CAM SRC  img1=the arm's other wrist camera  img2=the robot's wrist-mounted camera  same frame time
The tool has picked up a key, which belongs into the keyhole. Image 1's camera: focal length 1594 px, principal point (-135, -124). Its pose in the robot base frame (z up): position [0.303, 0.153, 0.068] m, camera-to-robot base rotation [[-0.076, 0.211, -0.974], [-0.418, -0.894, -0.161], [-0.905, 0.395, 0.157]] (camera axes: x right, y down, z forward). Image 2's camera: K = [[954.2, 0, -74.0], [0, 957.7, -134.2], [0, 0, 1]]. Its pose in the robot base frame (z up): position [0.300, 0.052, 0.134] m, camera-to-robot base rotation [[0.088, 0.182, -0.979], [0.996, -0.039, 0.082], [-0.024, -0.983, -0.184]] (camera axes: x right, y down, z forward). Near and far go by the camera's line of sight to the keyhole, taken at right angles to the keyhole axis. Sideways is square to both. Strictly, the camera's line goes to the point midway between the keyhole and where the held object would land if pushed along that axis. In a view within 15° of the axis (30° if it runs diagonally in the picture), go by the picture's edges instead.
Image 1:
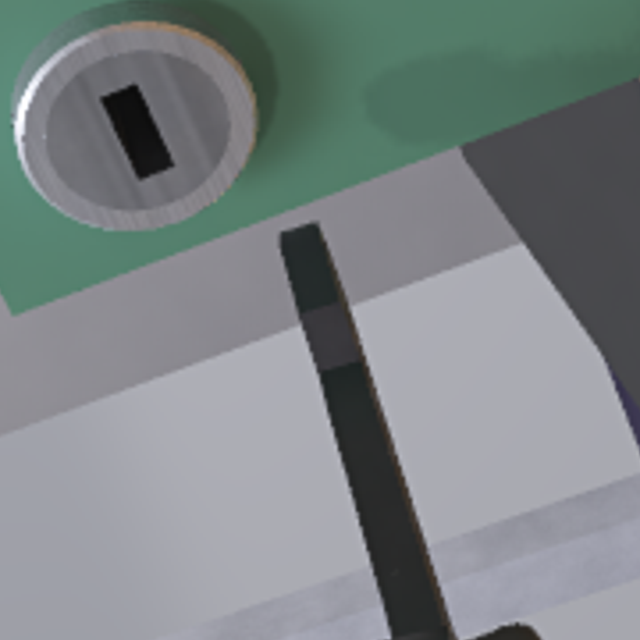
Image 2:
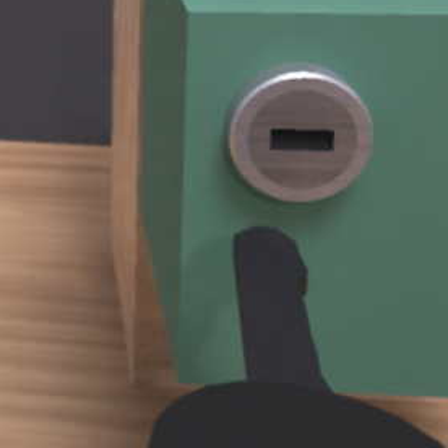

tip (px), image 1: (302, 237)
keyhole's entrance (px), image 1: (137, 132)
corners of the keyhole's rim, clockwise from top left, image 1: (98, 97), (136, 82), (175, 166), (138, 180)
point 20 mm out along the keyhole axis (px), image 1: (189, 301)
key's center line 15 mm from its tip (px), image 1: (356, 417)
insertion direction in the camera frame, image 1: [0.00, -0.38, 0.93]
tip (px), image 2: (265, 237)
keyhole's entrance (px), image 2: (301, 139)
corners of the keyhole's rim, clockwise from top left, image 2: (270, 128), (334, 129), (333, 151), (269, 149)
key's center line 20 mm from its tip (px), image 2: (282, 331)
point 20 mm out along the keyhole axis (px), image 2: (354, 226)
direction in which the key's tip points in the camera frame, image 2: [0.26, -0.10, 0.96]
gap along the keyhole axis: 10 mm
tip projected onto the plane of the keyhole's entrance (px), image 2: (246, 195)
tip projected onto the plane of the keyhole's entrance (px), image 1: (268, 161)
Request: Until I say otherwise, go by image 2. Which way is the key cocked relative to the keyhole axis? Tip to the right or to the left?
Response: right
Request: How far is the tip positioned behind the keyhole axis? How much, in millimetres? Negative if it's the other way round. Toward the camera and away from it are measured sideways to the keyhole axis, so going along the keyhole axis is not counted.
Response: 4
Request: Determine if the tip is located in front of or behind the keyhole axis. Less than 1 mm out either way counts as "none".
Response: behind
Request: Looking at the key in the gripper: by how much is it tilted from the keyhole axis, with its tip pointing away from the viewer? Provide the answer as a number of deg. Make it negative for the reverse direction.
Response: 8.6
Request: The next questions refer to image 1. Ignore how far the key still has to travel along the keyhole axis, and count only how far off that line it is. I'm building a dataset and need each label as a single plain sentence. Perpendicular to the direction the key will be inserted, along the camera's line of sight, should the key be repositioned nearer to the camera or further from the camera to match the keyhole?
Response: It should be repositioned nearer to the camera.
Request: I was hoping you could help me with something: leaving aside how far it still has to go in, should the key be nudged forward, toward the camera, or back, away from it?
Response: forward
